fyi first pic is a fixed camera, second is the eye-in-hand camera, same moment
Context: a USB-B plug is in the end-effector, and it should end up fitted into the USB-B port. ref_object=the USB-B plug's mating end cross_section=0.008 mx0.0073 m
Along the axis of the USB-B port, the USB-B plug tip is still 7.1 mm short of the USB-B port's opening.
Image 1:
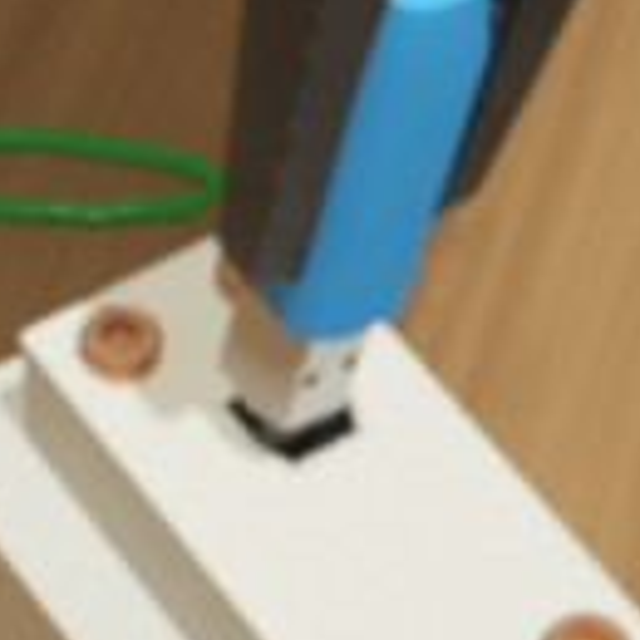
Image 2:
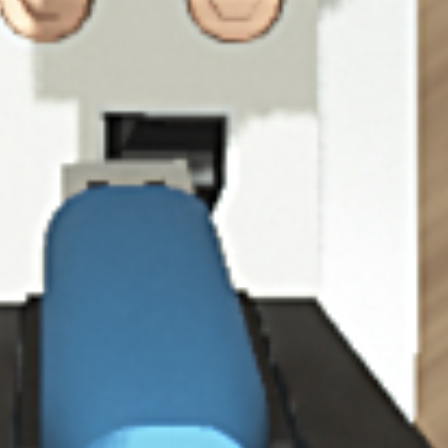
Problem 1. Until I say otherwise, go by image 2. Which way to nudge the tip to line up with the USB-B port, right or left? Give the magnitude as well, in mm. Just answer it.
2.2 mm right
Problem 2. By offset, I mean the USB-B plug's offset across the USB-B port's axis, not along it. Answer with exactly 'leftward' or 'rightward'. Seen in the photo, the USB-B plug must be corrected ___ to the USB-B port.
rightward
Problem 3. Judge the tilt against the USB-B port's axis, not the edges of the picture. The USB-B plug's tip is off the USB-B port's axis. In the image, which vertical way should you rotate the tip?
Down
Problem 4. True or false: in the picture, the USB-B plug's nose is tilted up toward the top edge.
True
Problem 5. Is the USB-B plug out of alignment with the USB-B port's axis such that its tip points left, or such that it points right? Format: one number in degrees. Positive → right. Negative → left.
-8
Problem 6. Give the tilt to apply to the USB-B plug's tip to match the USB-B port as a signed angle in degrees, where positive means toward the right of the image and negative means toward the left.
+8°
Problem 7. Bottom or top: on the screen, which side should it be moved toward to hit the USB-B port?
top
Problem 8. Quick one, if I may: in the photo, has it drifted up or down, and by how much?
Down, 1.5 mm
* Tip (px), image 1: [287, 383]
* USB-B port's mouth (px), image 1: [296, 414]
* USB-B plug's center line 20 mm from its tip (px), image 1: [341, 207]
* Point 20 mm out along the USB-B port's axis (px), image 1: [308, 246]
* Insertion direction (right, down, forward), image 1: [-0.01, 0.59, 0.81]
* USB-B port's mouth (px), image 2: [166, 169]
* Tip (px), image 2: [123, 214]
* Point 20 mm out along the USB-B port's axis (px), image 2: [140, 240]
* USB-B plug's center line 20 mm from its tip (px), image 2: [137, 321]
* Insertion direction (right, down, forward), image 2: [0.09, -0.08, 0.99]
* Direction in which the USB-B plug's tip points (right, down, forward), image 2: [-0.04, -0.14, 0.99]
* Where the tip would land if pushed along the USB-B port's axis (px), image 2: [133, 190]
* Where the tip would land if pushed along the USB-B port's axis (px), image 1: [283, 440]
